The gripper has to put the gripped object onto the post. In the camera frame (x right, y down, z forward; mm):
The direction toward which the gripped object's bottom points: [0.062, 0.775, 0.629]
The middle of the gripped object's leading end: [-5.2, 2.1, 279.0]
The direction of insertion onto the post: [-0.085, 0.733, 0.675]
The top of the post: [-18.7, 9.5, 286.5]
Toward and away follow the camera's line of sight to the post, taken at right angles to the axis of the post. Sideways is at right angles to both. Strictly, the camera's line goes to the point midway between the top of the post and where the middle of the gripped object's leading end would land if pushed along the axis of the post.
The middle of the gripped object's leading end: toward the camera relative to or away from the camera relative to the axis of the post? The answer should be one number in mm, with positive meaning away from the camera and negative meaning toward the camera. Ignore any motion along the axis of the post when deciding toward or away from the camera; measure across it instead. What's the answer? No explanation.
-0.2
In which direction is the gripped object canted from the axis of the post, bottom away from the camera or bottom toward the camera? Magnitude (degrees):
Toward, 3°
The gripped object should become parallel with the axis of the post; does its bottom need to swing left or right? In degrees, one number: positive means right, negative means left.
-8
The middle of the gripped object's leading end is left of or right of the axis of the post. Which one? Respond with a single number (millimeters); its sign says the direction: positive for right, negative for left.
12.6
